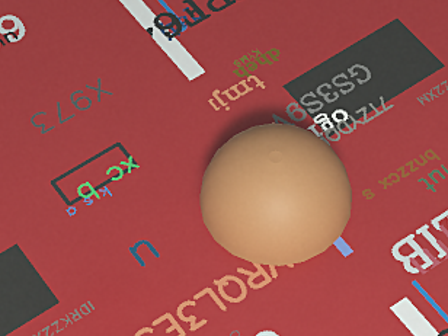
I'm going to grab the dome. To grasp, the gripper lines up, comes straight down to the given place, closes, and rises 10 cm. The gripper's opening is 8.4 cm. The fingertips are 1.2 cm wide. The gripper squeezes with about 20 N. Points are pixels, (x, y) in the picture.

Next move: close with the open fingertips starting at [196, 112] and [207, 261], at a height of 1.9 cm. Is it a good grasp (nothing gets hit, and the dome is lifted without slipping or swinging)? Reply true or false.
false
